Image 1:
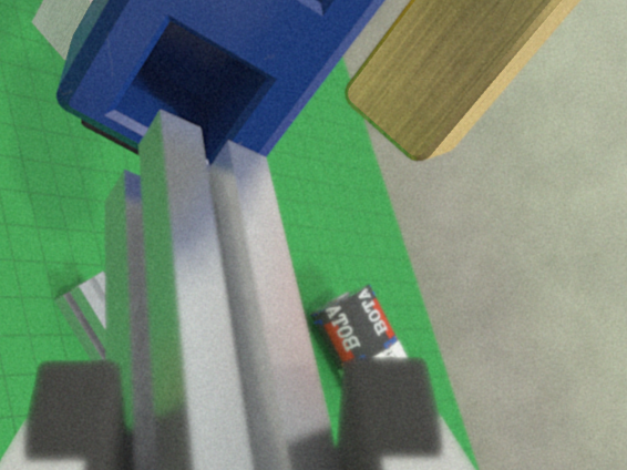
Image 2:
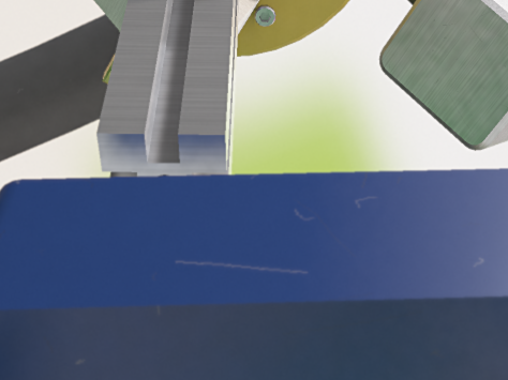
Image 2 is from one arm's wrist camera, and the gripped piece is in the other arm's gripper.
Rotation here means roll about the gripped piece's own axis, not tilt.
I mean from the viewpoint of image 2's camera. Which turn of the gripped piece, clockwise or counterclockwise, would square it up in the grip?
Clockwise
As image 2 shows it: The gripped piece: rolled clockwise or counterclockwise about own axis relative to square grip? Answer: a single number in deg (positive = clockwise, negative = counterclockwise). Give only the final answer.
-31
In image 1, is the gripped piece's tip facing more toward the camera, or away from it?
Away
